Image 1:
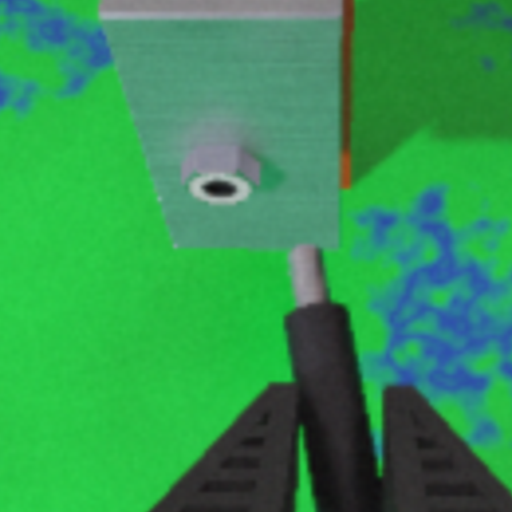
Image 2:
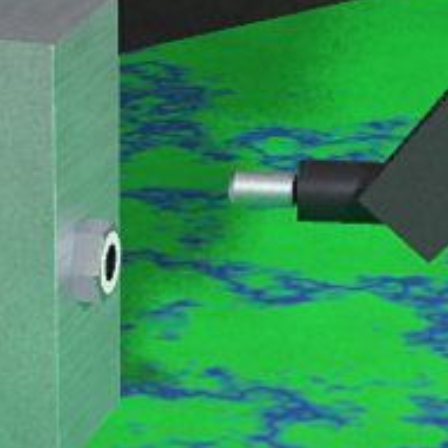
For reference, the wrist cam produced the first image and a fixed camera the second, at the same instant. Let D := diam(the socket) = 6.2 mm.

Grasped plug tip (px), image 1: (304, 249)
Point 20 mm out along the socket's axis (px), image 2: (232, 275)
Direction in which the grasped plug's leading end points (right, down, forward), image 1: [-0.16, -0.93, 0.34]
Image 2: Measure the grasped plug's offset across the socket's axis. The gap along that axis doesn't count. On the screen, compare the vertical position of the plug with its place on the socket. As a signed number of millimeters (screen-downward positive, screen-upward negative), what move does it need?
+13.8 mm
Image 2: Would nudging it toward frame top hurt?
Yes
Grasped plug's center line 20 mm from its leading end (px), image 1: (326, 372)
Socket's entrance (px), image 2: (110, 262)
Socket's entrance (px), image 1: (220, 188)
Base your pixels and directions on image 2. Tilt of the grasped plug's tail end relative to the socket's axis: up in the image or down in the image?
Up
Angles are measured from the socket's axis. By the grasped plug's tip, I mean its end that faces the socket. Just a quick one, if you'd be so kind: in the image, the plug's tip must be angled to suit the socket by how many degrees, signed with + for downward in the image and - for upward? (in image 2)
-3.2°
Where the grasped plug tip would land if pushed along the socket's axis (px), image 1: (306, 159)
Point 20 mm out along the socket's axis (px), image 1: (214, 300)
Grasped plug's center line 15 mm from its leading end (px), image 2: (323, 191)
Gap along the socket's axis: 15.6 mm
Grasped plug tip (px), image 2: (230, 187)
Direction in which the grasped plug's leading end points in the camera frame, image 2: [-1.00, -0.04, 0.06]
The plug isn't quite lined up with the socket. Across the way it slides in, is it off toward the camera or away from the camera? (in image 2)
away
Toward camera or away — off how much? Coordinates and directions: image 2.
10.5 mm away from the camera.
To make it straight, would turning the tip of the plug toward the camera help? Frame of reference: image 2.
No
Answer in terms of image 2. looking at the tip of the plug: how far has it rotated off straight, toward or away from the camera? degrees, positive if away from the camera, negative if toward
-9.8°
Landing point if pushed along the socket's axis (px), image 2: (137, 178)
